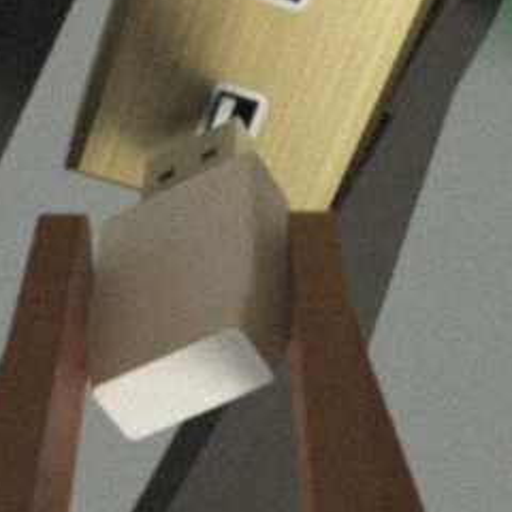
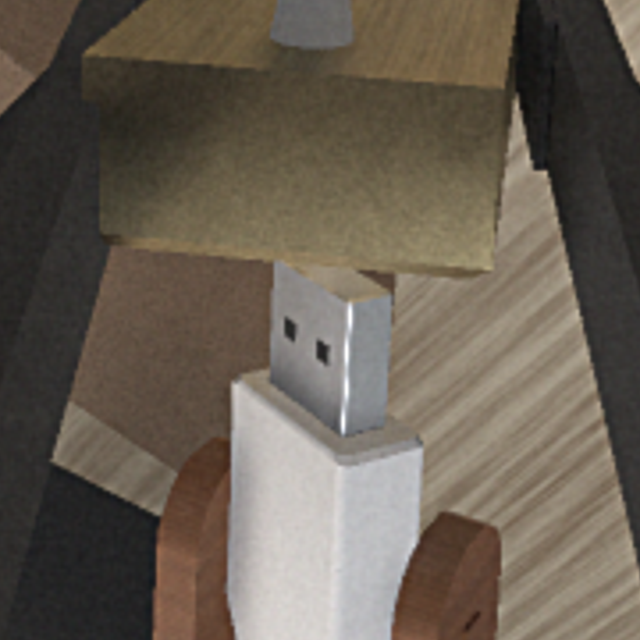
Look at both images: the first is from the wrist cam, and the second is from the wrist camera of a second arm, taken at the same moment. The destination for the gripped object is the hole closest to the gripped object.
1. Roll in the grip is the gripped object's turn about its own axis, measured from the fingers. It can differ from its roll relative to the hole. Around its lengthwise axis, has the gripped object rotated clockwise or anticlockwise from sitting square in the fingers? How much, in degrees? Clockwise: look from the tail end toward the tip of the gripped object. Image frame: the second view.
29° anticlockwise
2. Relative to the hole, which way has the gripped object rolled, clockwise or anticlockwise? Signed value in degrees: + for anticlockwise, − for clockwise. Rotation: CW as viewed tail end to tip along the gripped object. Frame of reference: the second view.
-41
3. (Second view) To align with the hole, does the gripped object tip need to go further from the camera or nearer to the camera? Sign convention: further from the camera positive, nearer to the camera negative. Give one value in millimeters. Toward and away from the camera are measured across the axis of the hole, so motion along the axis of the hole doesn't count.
0
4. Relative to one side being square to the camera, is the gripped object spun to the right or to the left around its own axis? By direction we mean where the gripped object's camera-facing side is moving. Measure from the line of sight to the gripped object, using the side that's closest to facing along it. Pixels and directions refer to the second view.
Right
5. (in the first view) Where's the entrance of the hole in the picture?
(223, 140)
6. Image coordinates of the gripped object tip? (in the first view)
(200, 153)
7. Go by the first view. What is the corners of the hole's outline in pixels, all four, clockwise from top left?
(220, 88), (261, 101), (225, 190), (186, 178)
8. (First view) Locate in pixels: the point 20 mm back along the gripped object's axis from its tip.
(192, 258)
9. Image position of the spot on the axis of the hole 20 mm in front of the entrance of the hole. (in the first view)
(219, 236)
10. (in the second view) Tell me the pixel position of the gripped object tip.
(332, 272)
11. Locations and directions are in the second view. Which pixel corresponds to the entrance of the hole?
(304, 222)
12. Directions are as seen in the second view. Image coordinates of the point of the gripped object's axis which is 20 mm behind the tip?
(321, 490)
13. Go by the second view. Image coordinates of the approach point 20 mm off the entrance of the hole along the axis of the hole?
(296, 439)
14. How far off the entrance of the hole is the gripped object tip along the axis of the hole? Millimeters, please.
4 mm
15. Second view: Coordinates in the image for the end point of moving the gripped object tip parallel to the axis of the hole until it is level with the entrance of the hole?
(334, 225)
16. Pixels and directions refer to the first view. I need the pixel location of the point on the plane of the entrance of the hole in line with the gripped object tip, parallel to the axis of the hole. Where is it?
(202, 134)
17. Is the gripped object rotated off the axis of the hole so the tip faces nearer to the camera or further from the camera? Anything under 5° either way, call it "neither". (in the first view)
neither
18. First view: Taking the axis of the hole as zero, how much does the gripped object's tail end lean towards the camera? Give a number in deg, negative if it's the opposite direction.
-2
